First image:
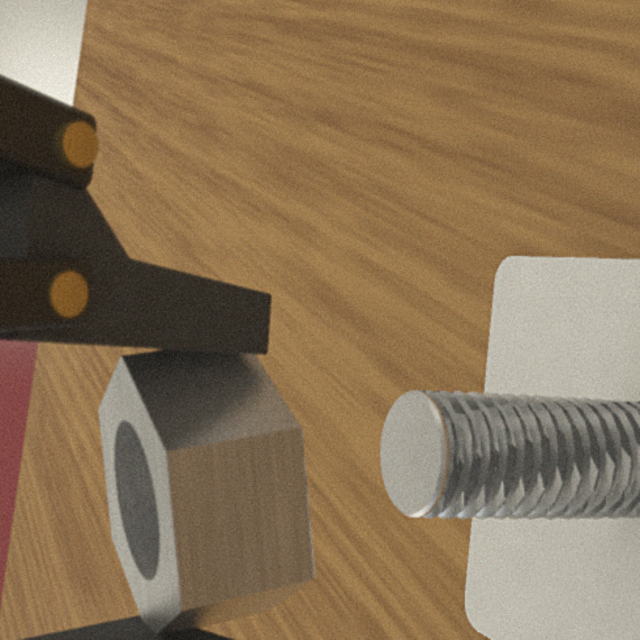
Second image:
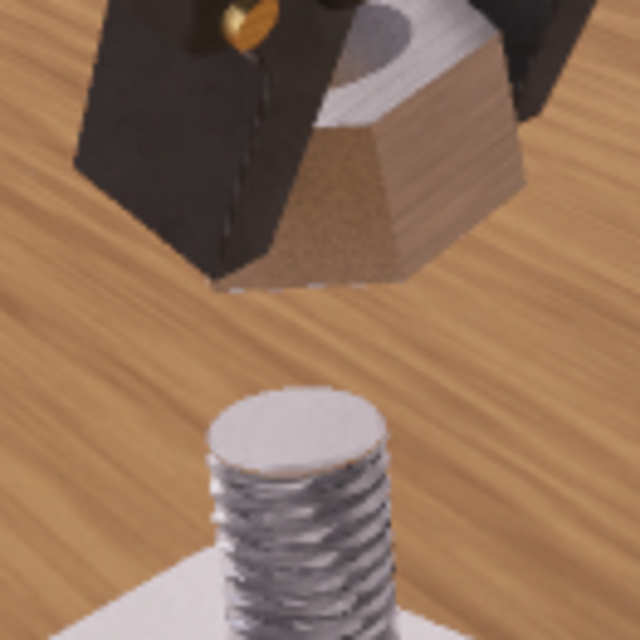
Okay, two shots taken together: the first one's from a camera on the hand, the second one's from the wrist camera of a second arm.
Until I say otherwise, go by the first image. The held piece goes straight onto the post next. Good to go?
Not yet. Swing the held piece's tail end 11° up in the image, pivoting on its leading end. Shift the held piece 3.5 mm up in the image and 10.4 mm farther from the camera. Then push it straight on.
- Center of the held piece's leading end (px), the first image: (259, 475)
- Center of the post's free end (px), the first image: (409, 453)
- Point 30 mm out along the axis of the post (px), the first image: (225, 448)
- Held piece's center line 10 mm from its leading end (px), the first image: (188, 489)
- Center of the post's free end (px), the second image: (295, 425)
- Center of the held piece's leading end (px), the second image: (342, 199)
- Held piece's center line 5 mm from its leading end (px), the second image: (332, 156)
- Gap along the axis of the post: 28.9 mm
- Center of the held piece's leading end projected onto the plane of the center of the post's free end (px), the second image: (360, 458)
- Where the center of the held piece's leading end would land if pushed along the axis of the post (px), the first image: (446, 478)
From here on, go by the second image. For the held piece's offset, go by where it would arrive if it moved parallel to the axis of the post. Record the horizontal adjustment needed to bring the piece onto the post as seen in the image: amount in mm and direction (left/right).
6.6 mm left
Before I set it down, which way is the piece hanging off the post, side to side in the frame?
Right
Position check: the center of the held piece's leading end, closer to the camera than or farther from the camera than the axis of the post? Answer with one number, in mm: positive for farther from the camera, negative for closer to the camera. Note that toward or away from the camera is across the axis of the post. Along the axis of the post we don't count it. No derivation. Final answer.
-8.8
